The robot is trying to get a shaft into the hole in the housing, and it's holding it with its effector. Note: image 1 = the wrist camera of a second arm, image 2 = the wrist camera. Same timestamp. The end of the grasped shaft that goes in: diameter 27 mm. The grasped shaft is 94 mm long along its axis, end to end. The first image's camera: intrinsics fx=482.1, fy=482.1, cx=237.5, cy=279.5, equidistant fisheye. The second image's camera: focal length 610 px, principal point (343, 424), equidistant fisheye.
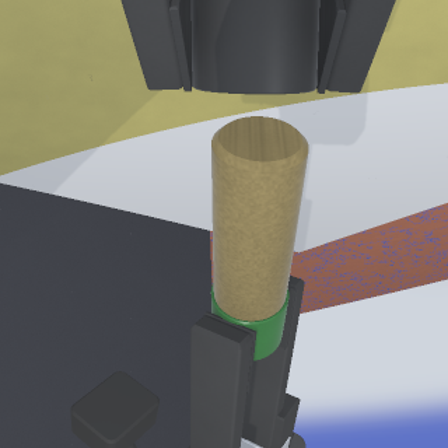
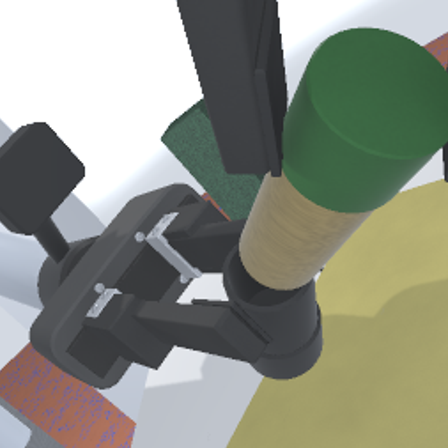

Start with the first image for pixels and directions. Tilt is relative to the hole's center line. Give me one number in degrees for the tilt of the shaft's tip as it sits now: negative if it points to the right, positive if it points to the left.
-2°
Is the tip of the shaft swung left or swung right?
It's swung right.
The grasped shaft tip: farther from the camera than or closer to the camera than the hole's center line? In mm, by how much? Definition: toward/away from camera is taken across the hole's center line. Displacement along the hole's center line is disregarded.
Farther, 5.8 mm
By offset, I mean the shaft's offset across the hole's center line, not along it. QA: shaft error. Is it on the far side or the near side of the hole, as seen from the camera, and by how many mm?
Far side, 5.8 mm
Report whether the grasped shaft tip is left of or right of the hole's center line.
Right
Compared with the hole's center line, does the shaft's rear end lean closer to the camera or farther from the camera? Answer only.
Farther
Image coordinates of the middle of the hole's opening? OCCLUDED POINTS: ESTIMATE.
(254, 86)
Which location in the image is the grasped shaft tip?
(260, 137)
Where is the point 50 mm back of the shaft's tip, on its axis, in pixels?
(252, 260)
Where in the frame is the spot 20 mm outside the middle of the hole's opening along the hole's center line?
(253, 161)
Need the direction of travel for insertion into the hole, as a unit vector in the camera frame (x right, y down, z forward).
[0.00, -0.87, -0.49]
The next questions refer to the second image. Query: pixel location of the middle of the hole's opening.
(267, 270)
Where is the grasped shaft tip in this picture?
(280, 250)
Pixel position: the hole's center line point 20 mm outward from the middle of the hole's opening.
(260, 238)
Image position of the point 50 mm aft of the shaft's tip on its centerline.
(322, 185)
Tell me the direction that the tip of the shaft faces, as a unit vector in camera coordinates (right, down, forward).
[-0.29, 0.05, 0.96]
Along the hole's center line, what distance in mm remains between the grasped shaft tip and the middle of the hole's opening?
14.6 mm
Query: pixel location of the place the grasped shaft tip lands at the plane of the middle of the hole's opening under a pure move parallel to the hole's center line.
(284, 273)
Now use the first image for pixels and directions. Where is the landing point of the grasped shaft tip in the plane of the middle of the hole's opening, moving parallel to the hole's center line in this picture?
(261, 84)
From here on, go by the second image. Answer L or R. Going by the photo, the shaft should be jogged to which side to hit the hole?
L
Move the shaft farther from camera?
Yes
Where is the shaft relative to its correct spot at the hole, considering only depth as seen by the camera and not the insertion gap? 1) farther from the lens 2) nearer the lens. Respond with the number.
2
